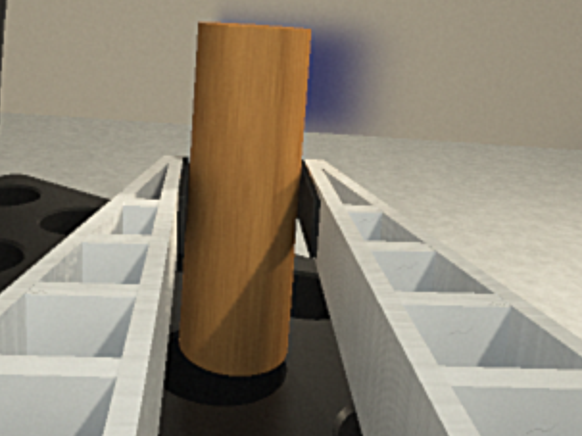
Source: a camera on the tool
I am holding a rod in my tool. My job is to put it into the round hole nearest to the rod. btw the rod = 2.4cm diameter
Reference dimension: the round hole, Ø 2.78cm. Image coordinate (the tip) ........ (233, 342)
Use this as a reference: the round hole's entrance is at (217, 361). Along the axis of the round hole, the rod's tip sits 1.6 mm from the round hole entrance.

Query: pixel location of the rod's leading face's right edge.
(287, 347)
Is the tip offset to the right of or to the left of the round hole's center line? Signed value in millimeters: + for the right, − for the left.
3.2
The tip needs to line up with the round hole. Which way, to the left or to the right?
Left
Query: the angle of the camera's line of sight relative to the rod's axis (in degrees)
60°
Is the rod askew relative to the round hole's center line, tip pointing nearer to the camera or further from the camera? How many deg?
Further, 1°
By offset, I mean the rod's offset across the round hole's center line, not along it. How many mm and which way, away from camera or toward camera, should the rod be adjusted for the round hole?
5.2 mm toward the camera.
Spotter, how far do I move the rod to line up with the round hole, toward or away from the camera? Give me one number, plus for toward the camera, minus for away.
+5.2 mm
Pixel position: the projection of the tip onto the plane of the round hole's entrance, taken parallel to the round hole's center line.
(232, 349)
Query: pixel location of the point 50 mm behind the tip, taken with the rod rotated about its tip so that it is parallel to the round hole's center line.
(248, 119)
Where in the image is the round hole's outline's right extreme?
(282, 367)
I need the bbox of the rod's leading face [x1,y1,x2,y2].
[179, 314, 287, 375]
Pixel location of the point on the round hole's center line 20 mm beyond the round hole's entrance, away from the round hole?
(223, 269)
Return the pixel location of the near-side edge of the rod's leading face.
(231, 375)
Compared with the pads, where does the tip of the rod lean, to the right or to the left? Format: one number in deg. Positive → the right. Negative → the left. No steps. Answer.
-2
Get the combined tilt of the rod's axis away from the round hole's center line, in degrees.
1°
